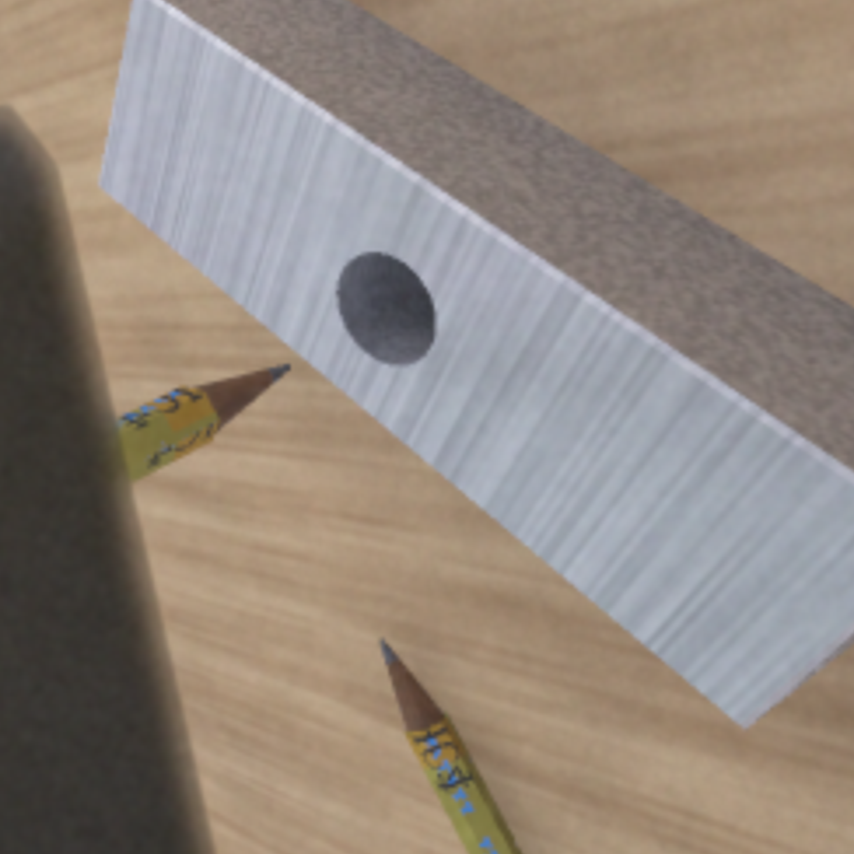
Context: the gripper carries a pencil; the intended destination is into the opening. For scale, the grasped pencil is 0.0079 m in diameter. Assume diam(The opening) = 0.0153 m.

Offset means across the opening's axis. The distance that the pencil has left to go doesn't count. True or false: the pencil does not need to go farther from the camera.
True

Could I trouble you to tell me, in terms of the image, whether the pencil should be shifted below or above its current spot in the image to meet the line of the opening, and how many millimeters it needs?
Above, 0.9 mm

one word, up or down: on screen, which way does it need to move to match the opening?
up
